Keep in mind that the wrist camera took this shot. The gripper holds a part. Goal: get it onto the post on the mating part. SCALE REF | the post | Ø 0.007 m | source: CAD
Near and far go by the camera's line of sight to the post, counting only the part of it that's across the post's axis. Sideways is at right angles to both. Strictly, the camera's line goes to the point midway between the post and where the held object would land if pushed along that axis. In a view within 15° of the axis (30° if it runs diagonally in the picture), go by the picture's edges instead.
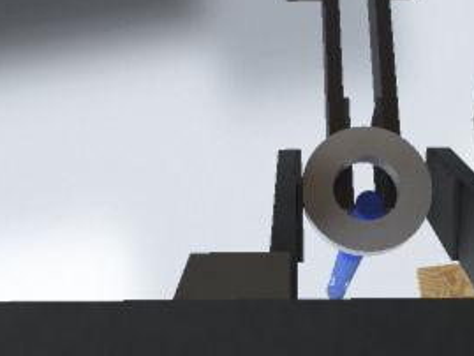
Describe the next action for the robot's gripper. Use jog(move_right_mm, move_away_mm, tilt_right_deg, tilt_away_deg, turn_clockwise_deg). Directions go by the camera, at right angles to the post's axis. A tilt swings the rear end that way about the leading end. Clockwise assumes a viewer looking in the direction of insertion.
jog(2.1, -1.5, 0, 0, 0)
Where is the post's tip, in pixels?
(370, 203)
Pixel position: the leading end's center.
(364, 193)
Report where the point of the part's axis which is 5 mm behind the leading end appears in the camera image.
(366, 188)
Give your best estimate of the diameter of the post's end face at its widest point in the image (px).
23 px
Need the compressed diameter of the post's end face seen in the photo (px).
22 px
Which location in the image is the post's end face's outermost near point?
(366, 213)
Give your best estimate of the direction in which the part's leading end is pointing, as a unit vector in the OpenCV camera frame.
[0.04, 0.31, 0.95]
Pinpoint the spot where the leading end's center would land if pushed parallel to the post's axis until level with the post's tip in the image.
(364, 194)
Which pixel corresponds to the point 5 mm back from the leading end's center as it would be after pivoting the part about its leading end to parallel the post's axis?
(366, 188)
